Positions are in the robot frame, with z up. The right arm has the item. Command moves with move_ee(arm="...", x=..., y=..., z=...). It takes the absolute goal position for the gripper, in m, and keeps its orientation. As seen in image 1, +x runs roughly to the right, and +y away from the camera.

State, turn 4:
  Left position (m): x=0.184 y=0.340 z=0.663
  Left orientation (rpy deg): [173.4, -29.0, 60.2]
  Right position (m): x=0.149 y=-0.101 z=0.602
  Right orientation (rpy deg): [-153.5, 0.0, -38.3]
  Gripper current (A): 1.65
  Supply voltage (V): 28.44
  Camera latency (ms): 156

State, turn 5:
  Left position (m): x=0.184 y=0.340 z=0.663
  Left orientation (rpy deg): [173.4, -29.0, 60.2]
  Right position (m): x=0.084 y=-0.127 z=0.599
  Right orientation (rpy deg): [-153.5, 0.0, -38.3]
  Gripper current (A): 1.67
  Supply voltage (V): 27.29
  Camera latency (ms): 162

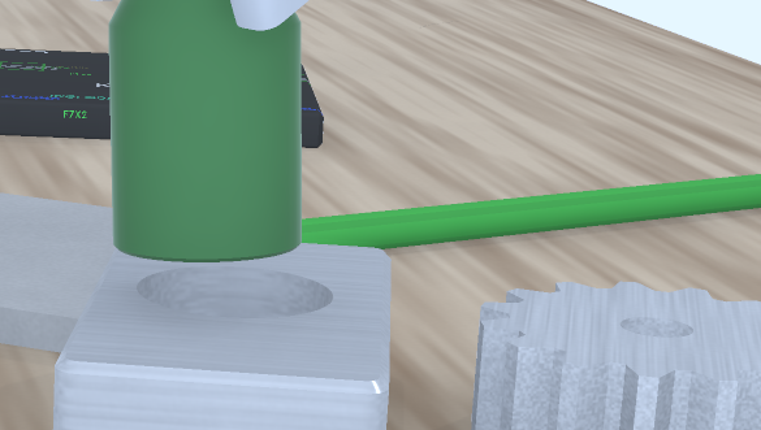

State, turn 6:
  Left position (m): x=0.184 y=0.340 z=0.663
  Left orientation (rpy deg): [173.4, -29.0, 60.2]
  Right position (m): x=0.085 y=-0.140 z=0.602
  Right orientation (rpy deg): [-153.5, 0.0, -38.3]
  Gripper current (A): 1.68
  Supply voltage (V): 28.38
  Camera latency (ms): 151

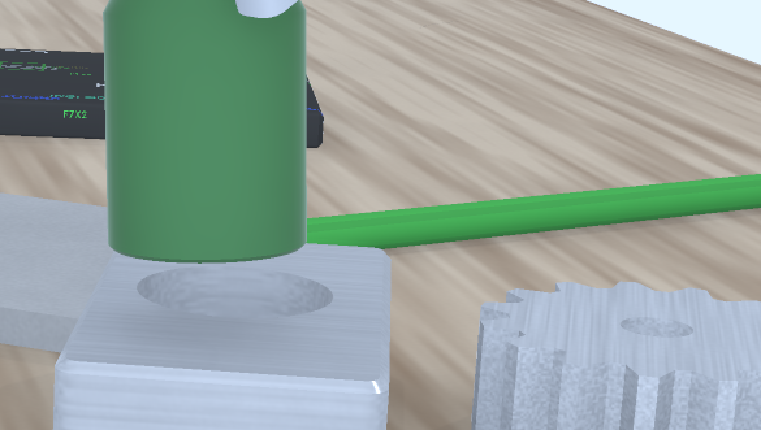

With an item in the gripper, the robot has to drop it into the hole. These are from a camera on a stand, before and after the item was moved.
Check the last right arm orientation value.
[-153.5, 0.0, -38.3]
